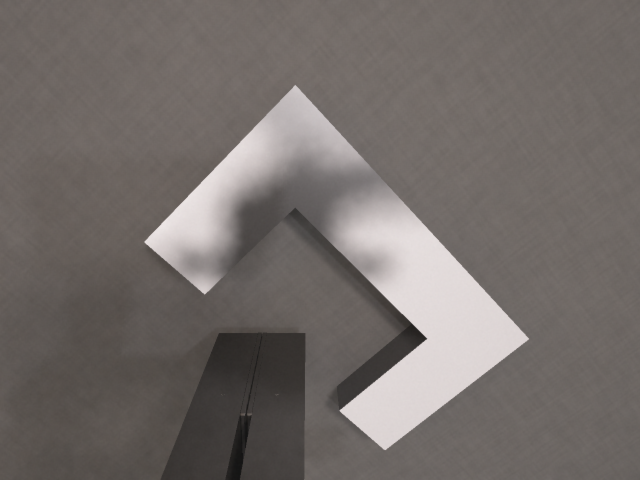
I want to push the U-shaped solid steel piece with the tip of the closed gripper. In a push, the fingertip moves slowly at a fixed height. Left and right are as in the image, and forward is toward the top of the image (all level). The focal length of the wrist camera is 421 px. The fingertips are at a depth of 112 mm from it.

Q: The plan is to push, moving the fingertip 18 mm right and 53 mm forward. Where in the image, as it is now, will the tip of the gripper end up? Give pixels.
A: (332, 165)

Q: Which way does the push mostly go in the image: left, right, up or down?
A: up

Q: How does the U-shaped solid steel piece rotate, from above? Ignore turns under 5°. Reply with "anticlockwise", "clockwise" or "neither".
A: clockwise
